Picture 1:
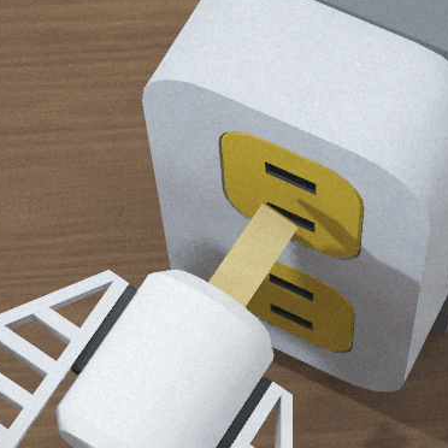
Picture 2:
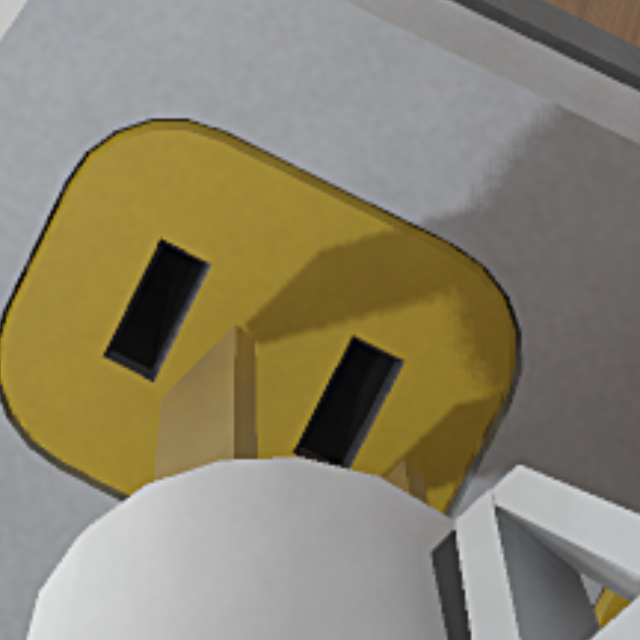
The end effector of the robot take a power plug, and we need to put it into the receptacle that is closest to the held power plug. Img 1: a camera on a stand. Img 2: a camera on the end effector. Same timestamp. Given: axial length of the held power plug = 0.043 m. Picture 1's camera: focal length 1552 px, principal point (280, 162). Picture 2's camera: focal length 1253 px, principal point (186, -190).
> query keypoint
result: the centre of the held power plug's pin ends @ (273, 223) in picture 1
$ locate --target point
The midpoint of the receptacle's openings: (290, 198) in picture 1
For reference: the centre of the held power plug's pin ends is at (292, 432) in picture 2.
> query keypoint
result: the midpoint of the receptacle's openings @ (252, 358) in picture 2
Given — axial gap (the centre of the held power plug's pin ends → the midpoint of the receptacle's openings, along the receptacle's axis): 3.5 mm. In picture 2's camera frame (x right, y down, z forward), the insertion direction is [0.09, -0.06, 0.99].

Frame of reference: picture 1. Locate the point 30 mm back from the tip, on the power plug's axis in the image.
(161, 390)

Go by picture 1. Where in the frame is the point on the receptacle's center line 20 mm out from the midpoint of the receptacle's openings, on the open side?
(227, 309)

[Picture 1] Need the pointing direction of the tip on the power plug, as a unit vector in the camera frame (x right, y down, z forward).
[0.54, -0.79, 0.31]

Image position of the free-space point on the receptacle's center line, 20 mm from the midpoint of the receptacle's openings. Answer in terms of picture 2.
(234, 583)

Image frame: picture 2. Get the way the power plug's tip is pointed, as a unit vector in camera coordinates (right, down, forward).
[0.04, -0.19, 0.98]

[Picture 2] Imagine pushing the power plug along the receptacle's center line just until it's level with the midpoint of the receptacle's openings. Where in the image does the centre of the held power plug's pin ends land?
(292, 399)

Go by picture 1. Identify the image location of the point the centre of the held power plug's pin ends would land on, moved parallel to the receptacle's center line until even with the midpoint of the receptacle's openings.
(284, 205)

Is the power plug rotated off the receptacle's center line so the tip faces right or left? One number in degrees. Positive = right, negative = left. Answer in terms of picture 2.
-3

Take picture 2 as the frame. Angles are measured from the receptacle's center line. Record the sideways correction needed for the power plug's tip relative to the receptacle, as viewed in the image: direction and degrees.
Right, 3°

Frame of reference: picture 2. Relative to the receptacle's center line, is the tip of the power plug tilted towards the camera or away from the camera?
Towards

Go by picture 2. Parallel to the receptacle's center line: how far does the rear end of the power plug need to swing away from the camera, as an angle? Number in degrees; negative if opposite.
-7

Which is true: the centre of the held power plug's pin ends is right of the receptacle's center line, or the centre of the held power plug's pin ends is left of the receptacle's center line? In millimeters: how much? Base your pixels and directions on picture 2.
Right, 3 mm

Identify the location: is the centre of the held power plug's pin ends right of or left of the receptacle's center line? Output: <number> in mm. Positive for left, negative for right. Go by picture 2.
-3

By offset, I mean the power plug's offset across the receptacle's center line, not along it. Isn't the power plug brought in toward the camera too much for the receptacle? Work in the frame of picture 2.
No

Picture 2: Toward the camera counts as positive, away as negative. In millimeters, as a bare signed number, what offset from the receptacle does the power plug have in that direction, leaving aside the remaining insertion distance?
-2

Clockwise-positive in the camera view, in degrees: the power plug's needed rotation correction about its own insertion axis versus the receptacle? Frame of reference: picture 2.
-16°

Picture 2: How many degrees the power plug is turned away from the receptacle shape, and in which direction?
16° clockwise
